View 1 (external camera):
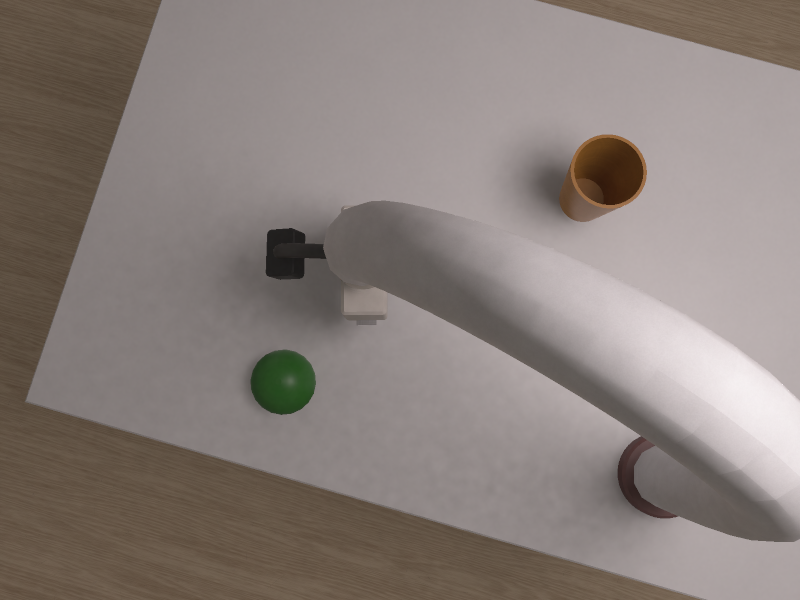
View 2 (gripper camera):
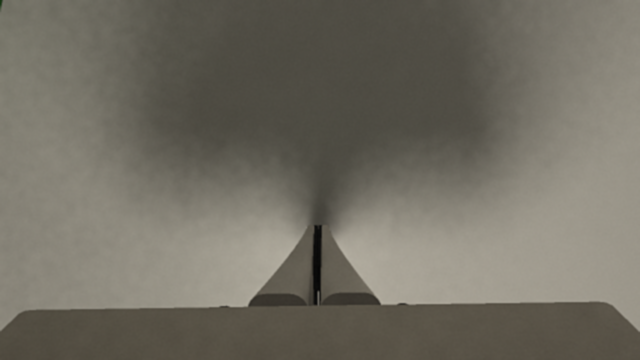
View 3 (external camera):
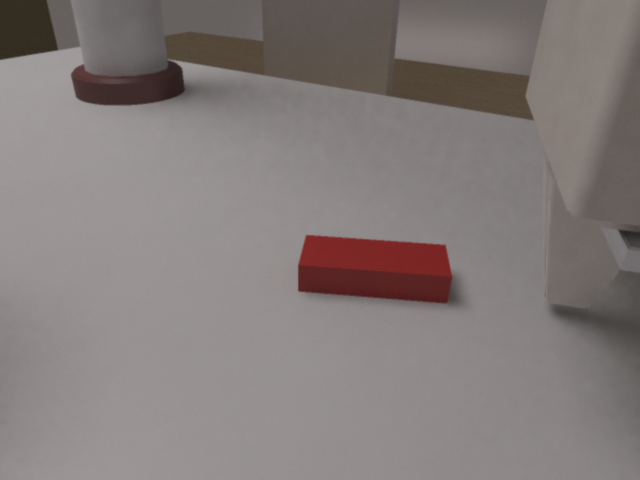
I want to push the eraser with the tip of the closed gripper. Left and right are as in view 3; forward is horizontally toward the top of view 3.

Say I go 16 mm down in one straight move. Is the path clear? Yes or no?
No
